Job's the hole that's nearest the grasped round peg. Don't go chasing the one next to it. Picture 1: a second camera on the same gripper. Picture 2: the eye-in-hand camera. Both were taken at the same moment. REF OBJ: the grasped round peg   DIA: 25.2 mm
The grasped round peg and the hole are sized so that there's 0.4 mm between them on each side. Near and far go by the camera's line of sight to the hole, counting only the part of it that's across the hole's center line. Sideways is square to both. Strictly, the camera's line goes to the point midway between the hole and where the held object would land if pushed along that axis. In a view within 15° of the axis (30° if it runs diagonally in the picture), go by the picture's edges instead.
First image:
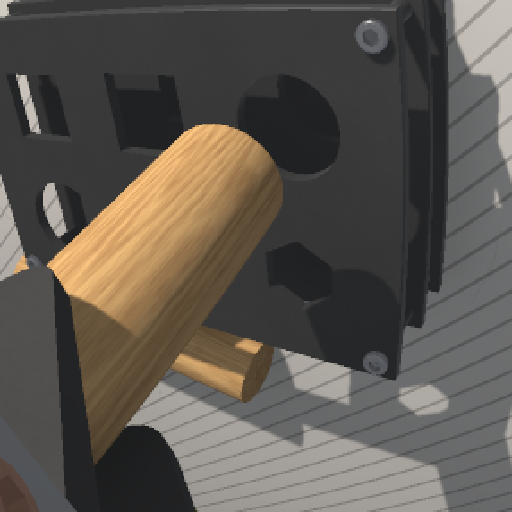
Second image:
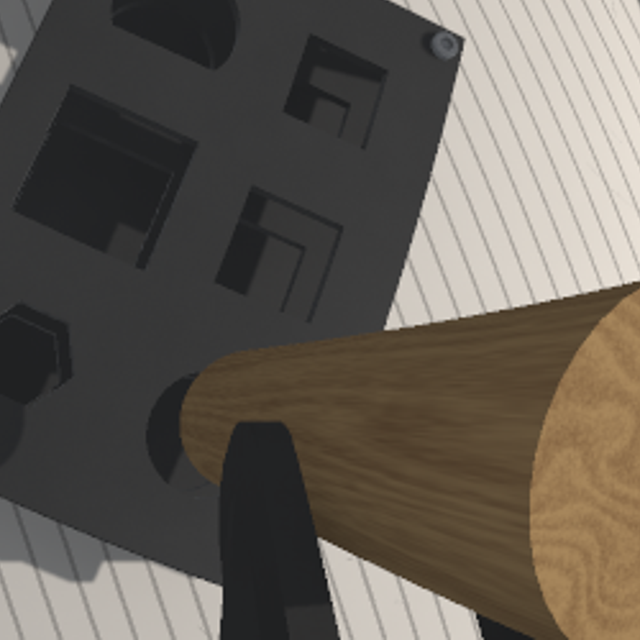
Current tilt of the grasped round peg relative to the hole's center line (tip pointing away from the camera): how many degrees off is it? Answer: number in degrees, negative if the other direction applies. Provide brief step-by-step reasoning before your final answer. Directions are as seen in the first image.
Tip at x=224, y=180
30 mm back along its center line: x=149, y=269
If it were straight, that would be at x=135, y=259
The difference has a component of 3.4 px closer to the camera
At about 3.66 px/mm, that's 3.4 / 3.66 = 0.9 mm
Its back end leans asin(0.9 / 30) = 2° that way, so its tip points farther from the camera
So: 2
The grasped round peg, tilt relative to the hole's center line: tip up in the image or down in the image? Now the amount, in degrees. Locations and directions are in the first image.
up, 5°
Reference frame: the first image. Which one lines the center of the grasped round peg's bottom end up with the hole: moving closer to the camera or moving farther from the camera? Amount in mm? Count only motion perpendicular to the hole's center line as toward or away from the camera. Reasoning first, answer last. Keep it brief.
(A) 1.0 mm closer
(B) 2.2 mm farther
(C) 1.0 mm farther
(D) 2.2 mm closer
The first image: tip at x=224, y=180, hole at x=287, y=129
The second image: tip at x=250, y=421, hole at x=210, y=434
Let g be the gap along the axis, d the offset away from the first image's camera, and s the offset downward in the first image
s ≈ -0.8 mm
In the first image it looks 16.2 mm out along the axis: 0.57 g + 0.82 d = 16.2
In the second image it looks -2.3 mm across the axis (down is positive): -0.94 d + 0.34 s = -2.3
Solving: g = 25.3 mm, d = 2.2 mm
So: D
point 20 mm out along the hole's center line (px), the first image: x=245, y=167
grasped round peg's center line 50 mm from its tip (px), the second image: x=345, y=436
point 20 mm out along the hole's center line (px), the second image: x=240, y=433
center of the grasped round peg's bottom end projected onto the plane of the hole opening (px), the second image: x=210, y=423
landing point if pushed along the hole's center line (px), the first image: x=279, y=131
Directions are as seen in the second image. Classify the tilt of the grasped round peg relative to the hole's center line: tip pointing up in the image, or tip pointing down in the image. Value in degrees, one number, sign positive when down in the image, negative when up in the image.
-3
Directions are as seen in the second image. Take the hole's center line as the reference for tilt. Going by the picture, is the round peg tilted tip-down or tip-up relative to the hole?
tip-up
